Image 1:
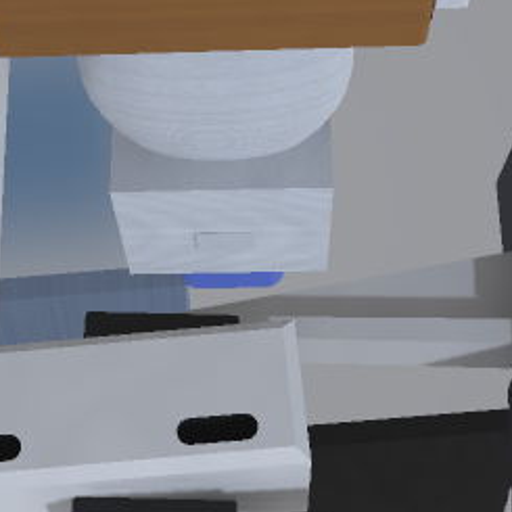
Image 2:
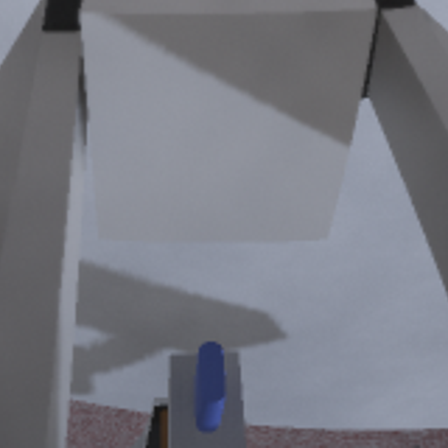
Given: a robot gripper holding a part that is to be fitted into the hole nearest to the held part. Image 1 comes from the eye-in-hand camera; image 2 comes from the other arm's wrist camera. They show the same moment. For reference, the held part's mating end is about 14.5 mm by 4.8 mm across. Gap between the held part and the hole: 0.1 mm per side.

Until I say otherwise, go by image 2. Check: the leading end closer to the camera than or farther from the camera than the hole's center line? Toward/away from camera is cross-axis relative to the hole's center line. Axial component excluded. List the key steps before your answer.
Image 2: leading end at (212, 371), hole at (264, 159)
Image 1: leading end at (232, 273), hole at (217, 429)
Let g be the gap along the axis, d the offset away from image 2's camera, and s the offset to the right in image 2
s ≈ -3.2 mm
In image 2 it looks 42.7 mm out along the axis: 0.67 g - 0.74 d - 0.02 s = 42.7
In image 1 it looks 5.1 mm across the axis (right is positive): -1.0 d + 0.06 s = 5.1
Solving: g = 57.8 mm, d = -5.3 mm
Answer: closer
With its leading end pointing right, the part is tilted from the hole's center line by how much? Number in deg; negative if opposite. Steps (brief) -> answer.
Leading end at (212, 371)
30 mm back along its center line: (202, 425)
If it were straight, that would be at (202, 425)
The difference has a component of 0.0 px right
At about 4.67 px/mm, that's 0.0 / 4.67 = 0.0 mm
Its back end leans asin(0.0 / 30) = 0° that way
Answer: 0
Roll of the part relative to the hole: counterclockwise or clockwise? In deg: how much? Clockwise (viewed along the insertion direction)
clockwise, 5°
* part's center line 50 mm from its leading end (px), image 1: (216, 75)
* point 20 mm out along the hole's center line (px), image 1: (212, 392)
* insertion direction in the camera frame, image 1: [0.07, 0.46, 0.89]
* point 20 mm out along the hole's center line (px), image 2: (252, 242)
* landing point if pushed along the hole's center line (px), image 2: (237, 187)
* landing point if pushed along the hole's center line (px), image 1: (242, 406)
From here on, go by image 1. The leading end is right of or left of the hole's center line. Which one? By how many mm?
right, 5.0 mm
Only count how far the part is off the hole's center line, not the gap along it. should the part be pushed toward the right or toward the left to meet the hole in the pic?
toward the left
